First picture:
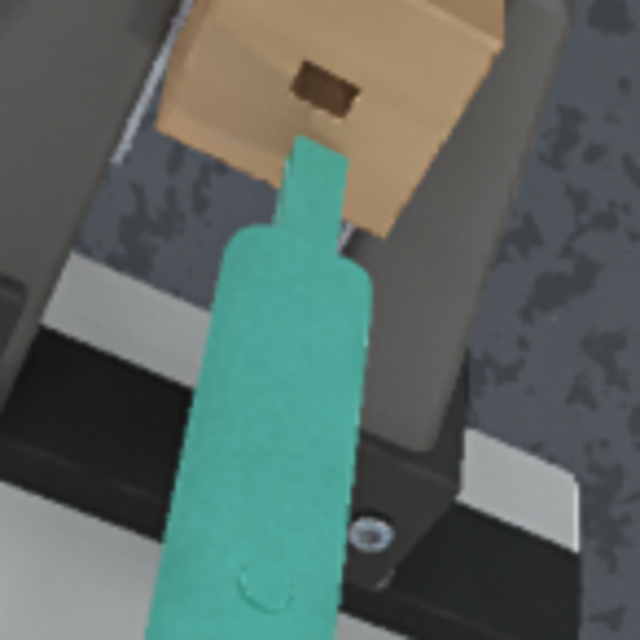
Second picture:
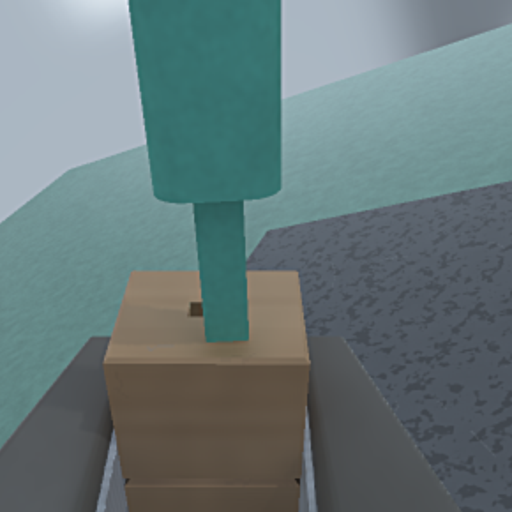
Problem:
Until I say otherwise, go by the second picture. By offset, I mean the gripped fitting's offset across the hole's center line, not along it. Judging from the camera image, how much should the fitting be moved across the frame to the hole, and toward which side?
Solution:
1.4 mm toward the left
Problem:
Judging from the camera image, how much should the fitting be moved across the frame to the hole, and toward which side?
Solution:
1.4 mm toward the left
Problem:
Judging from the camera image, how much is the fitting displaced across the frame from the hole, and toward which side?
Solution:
1.4 mm toward the right
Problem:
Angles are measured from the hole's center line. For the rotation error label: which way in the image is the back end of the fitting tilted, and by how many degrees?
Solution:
Left, 2°
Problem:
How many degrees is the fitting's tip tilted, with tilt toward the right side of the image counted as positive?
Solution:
2°
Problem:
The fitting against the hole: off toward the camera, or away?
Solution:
toward the camera
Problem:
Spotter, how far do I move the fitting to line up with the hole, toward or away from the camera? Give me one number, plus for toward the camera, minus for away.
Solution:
-4.3 mm
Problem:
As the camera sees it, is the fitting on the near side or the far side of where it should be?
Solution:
the near side
